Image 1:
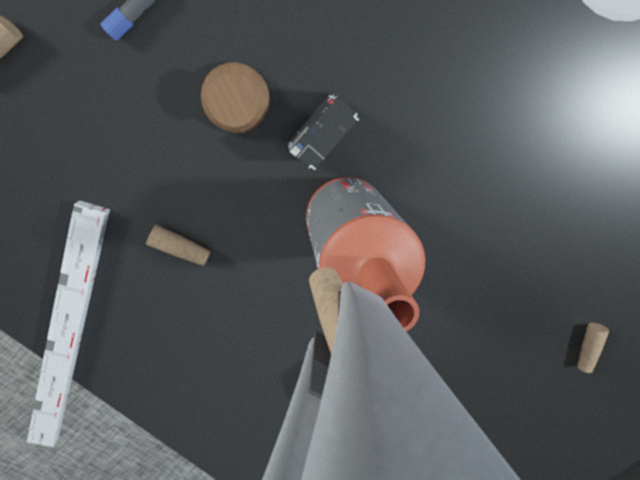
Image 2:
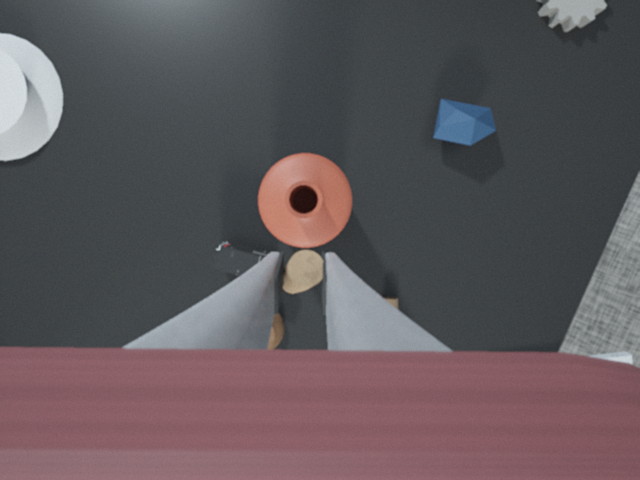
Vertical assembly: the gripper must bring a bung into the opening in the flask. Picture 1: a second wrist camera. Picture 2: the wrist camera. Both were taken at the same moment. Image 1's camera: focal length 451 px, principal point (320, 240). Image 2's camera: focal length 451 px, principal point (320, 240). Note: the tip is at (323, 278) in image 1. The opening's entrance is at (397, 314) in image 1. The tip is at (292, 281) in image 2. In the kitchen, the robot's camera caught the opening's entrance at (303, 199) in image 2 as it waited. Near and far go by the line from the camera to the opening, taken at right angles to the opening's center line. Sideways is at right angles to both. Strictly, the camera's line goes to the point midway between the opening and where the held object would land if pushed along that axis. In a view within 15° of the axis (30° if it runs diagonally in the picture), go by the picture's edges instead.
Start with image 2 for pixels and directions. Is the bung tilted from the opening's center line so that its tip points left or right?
left
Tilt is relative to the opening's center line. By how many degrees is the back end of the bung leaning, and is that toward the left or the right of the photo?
10°, toward the right.
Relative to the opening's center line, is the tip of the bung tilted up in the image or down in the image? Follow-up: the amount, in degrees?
17° down
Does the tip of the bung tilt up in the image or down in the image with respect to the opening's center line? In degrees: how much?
17° down
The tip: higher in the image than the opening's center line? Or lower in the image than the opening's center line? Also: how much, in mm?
37 mm lower
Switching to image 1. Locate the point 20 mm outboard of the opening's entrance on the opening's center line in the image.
(412, 342)
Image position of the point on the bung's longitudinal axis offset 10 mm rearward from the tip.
(331, 297)
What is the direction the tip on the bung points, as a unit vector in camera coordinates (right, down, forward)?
[-0.28, -0.60, 0.75]
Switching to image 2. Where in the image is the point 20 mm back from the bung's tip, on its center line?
(299, 275)
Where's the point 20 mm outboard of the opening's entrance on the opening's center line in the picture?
(302, 198)
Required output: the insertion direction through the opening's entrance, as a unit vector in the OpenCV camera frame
[-0.02, -0.07, 1.00]
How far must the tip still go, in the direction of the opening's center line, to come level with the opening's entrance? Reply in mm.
8 mm
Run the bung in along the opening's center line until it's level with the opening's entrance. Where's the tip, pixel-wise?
(293, 279)
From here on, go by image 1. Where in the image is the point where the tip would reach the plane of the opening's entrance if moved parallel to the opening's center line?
(320, 269)
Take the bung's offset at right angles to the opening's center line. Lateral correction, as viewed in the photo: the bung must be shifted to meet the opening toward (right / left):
Right
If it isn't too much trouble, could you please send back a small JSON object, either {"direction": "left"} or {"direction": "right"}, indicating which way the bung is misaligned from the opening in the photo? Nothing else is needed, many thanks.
{"direction": "left"}
